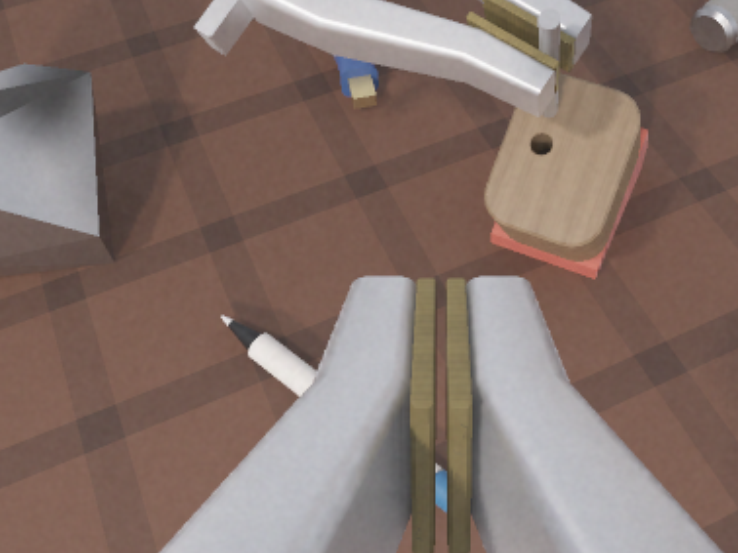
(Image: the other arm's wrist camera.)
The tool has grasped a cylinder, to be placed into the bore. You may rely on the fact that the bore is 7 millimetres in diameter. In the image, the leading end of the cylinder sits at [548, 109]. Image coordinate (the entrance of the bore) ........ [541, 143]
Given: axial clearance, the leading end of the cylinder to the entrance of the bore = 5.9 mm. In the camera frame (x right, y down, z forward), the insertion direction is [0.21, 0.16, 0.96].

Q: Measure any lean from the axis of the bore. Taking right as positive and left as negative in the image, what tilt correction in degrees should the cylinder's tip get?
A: 6°
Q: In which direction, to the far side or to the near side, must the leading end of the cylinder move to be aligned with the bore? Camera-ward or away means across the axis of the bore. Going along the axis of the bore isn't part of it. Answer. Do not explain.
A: near side
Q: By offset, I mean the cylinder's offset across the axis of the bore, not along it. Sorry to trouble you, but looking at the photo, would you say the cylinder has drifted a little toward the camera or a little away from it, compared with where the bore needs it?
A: away
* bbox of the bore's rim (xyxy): [530, 132, 552, 154]
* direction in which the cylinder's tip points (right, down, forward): [0.12, 0.20, 0.97]
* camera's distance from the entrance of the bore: 28.2 cm
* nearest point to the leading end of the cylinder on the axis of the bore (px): [539, 138]
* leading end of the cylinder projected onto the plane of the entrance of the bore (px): [550, 115]
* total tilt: 6 deg
